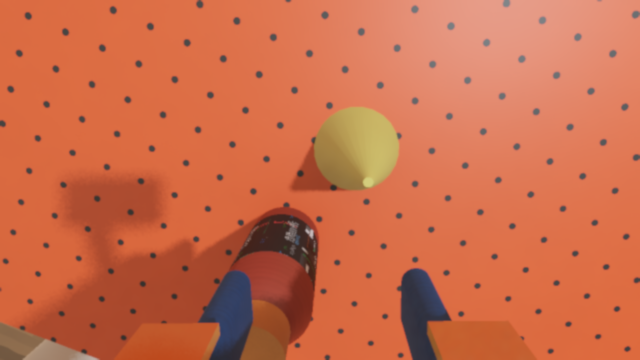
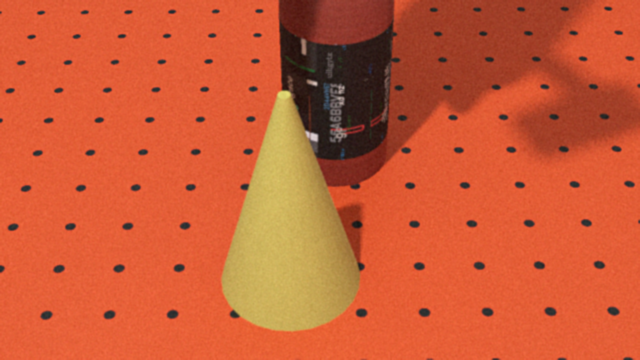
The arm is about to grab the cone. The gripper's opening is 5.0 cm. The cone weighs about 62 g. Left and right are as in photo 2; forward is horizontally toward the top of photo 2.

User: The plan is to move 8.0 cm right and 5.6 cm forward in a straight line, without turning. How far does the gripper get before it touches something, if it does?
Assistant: All the way
